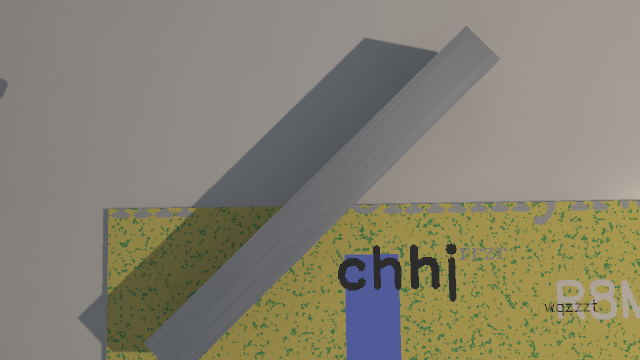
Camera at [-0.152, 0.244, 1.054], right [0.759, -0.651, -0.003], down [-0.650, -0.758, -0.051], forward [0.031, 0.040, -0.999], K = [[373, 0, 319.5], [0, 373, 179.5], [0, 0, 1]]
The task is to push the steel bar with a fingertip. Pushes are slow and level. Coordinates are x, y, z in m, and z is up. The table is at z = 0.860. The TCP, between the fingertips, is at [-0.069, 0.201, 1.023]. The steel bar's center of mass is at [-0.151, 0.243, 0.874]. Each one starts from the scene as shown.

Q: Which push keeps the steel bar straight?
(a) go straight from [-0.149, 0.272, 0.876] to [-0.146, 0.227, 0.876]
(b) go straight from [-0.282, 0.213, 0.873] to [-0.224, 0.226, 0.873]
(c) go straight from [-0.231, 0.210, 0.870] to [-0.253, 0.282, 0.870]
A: (b)
